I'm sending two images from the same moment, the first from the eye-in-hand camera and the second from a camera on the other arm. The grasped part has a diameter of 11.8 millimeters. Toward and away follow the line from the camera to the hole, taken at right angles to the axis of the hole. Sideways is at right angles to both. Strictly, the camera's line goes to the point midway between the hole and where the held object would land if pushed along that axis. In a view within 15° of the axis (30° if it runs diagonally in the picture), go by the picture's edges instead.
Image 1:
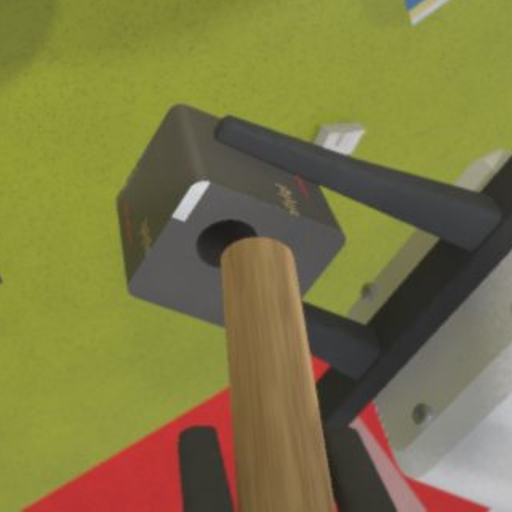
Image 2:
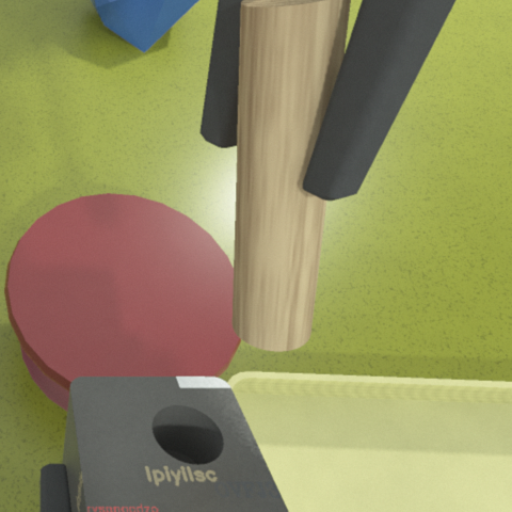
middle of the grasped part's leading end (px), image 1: x=257, y=261
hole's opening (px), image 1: x=227, y=244
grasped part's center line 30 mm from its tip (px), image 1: x=277, y=433
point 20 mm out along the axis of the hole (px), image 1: x=250, y=319
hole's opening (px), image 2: x=187, y=433
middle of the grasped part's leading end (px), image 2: x=270, y=326
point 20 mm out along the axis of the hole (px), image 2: x=211, y=352
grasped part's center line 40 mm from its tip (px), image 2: x=287, y=93
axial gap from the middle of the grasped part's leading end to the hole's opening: 20 mm
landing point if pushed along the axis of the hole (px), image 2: x=241, y=406
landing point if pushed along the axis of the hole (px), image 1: x=231, y=189
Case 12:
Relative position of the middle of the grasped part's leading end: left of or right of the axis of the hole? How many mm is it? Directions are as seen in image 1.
right, 4 mm
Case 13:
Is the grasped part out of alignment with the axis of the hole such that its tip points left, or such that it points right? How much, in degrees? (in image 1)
right, 9.7 degrees
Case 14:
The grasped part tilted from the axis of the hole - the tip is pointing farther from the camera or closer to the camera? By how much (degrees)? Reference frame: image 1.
closer, 5.8 degrees
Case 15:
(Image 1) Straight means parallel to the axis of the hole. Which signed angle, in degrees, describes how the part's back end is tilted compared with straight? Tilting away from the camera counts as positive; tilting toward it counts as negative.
+5.8°
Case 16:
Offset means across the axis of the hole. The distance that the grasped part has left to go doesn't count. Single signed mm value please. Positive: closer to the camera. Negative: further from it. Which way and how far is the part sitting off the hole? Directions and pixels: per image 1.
13
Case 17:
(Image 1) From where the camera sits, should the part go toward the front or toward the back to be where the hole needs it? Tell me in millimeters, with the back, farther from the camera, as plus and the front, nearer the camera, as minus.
+13 mm
